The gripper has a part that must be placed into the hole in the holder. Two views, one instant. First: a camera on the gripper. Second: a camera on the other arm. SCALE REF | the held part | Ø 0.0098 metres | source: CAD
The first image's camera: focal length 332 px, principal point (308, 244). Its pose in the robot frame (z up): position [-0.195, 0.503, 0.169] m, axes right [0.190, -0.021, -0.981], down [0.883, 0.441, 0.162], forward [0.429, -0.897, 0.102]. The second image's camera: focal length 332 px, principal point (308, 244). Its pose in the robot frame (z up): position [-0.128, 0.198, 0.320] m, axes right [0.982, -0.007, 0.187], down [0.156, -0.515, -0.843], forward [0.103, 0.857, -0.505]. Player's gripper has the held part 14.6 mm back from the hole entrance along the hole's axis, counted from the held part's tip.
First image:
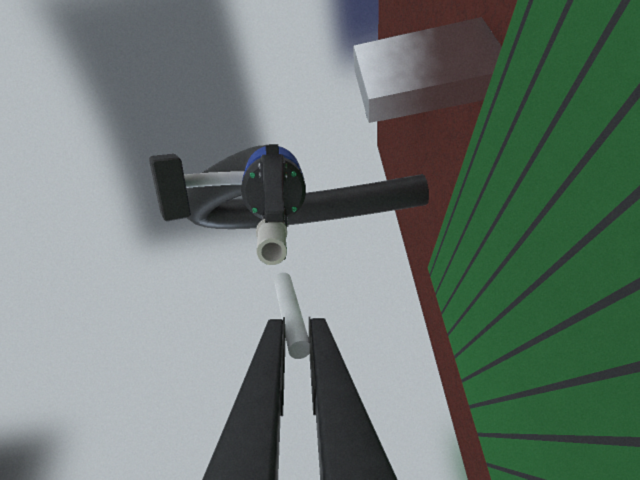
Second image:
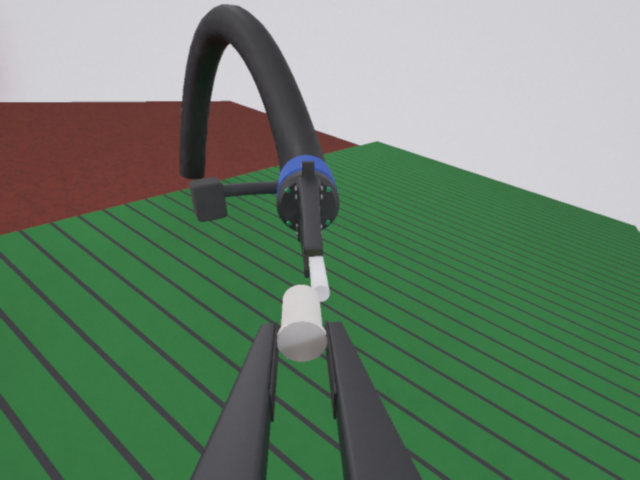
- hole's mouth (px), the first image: (271, 252)
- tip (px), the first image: (282, 279)
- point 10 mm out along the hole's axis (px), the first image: (271, 259)
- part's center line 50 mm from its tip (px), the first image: (296, 337)
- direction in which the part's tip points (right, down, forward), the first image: [-0.19, -0.41, 0.89]
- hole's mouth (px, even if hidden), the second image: (301, 300)
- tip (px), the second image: (320, 293)
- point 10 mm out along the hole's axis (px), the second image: (300, 289)
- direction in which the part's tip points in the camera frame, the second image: [0.03, 0.32, -0.95]
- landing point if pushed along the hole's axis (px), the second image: (322, 308)
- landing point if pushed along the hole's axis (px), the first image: (281, 267)
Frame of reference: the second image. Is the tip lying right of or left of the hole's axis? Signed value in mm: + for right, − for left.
11
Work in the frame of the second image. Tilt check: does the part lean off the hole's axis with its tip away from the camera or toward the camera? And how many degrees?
toward, 5°
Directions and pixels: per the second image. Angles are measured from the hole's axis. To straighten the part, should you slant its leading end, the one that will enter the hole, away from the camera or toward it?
away
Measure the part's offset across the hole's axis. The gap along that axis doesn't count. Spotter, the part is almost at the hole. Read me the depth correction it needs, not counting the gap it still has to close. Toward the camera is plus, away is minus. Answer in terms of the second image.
+6 mm
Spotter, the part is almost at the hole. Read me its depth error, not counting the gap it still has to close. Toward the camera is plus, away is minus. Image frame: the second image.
-6 mm
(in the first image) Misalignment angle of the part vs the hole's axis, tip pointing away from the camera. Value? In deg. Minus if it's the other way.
0
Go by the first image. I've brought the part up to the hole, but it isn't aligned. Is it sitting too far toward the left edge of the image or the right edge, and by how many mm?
The right edge, 6 mm
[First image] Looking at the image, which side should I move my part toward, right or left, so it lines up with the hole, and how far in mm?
Left, 6 mm
